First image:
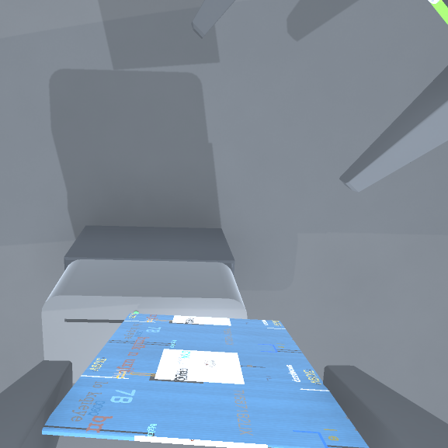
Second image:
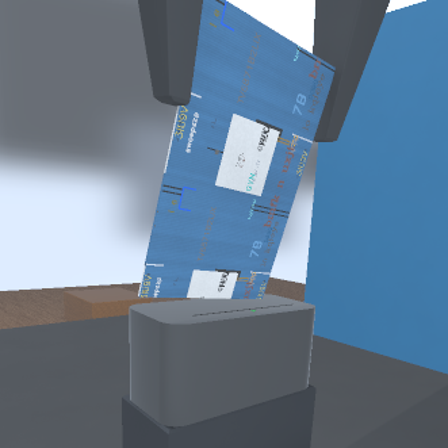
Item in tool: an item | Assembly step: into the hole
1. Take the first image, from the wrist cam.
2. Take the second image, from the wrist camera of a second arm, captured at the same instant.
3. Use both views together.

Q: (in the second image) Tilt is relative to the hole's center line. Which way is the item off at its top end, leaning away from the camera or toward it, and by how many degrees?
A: Toward the camera, 8°
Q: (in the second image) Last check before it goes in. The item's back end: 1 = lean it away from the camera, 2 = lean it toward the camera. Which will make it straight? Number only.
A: 1
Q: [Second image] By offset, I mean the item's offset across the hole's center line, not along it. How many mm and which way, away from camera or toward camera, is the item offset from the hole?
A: 20 mm toward the camera.
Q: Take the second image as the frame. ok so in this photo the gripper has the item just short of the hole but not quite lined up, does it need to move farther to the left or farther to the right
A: farther to the right
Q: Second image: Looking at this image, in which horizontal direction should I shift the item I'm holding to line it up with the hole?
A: To the right.
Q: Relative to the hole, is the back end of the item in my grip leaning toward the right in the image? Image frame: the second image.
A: Yes
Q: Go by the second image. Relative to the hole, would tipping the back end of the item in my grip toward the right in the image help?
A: No
